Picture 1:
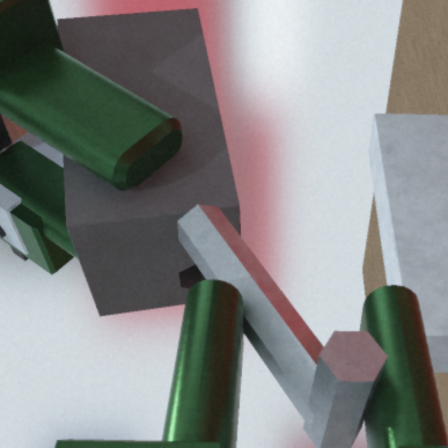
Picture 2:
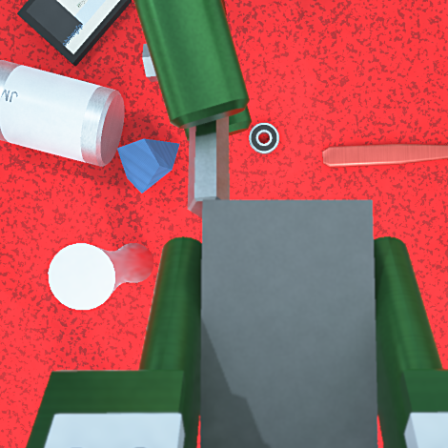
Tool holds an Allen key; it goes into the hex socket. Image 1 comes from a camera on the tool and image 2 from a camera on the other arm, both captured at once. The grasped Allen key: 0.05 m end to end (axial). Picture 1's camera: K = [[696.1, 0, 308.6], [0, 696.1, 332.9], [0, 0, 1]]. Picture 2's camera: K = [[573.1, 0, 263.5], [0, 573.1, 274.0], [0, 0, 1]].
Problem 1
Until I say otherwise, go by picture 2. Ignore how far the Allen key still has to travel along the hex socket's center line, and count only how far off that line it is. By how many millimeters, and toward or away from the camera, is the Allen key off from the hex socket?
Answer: 1 mm away from the camera.
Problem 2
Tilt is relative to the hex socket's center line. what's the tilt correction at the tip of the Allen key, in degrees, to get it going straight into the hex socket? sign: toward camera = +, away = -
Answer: -20°
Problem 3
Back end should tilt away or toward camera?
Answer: toward
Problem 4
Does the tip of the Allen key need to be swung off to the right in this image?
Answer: No.
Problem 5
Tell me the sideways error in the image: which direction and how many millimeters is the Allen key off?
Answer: Left, 22 mm
